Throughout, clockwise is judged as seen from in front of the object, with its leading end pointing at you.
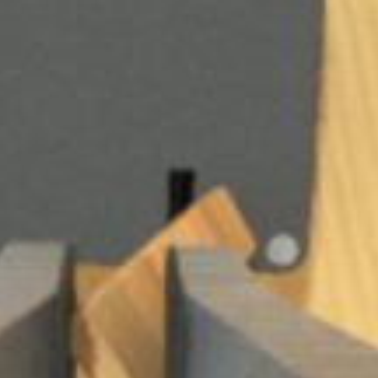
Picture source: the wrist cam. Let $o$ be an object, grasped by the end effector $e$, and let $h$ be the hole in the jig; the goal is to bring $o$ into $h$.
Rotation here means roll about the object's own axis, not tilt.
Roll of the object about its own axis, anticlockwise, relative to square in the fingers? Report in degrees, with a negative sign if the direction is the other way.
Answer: -31.9
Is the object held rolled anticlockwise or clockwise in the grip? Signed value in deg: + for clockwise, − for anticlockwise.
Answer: 31.9
